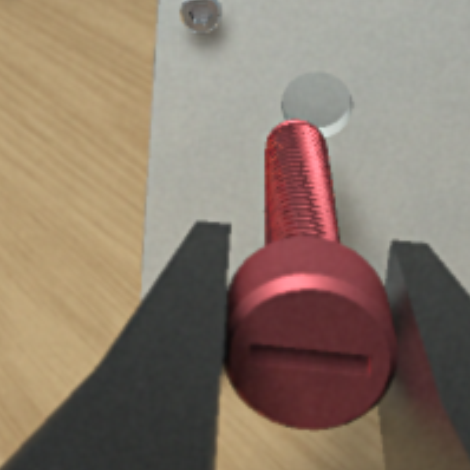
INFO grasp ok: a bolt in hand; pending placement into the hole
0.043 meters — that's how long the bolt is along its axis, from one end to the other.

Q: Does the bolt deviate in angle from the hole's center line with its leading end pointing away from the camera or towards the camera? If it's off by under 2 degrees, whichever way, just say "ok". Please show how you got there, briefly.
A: If it were straight, the bolt would be seen about 24° from end-on
It's seen about 24° from end-on
Its tail end leans 24 - 24 = 0°
Answer: ok
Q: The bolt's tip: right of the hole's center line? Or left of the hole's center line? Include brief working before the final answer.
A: Leading end at (296, 147), hole at (316, 105)
Gap along the axis ≈ 4.4 mm
Pushed straight in, it lands at (295, 133)
Its miss has a component of 24.1 px left
Scale that way ≈ 7.73 px/mm
Offset = 24.1 / 7.73 = 3.1 mm
Answer: Left
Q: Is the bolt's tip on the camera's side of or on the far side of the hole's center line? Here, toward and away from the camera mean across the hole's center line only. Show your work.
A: Leading end at (296, 147), hole at (316, 105)
Gap along the axis ≈ 4.4 mm
Pushed straight in, it lands at (295, 133)
Its miss has a component of 26.3 px away from the camera
Scale that way ≈ 7.22 px/mm
Offset = 26.3 / 7.22 = 3.6 mm
Answer: Far side
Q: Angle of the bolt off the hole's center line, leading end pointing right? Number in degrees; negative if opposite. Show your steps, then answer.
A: Leading end at (296, 147)
30 mm back along its center line: (304, 276)
If it were straight, that would be at (304, 276)
The difference has a component of 0.0 px right
At about 10.25 px/mm, that's 0.0 / 10.25 = 0.0 mm
Its tail end leans asin(0.0 / 30) = 0° that way
Answer: 0
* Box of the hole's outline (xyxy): [281, 71, 352, 138]
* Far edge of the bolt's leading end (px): (298, 175)
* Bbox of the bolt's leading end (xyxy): [265, 118, 326, 175]
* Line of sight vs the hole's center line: 22 degrees
